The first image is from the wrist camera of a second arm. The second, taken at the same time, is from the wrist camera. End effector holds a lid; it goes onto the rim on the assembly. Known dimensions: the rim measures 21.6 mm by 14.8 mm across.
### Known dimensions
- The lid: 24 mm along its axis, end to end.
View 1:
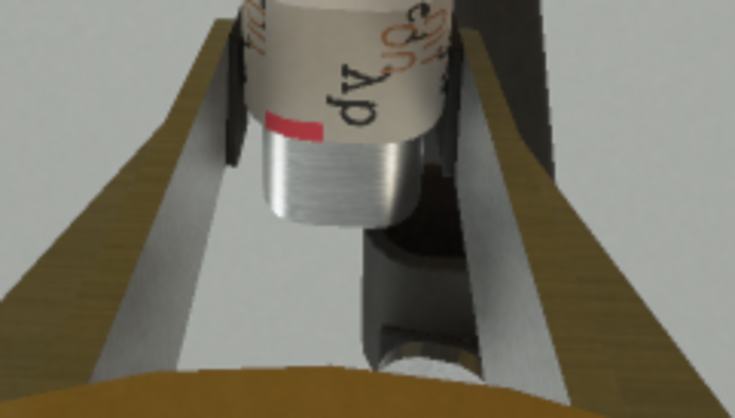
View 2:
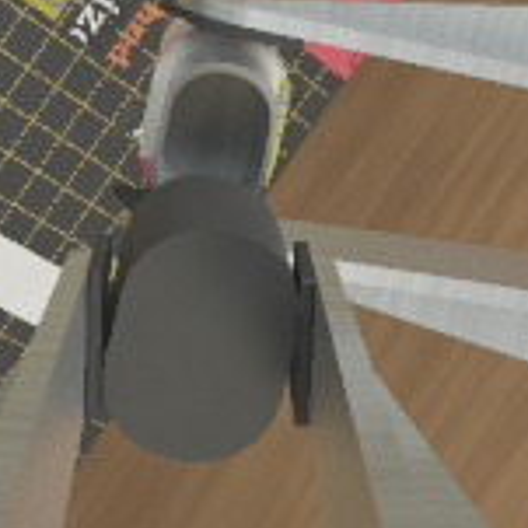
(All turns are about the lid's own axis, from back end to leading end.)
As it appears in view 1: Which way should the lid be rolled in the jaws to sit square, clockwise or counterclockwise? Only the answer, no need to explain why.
Clockwise

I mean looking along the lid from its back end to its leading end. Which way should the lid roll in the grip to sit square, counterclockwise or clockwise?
Counterclockwise

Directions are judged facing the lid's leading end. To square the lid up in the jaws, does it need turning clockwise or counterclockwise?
Clockwise
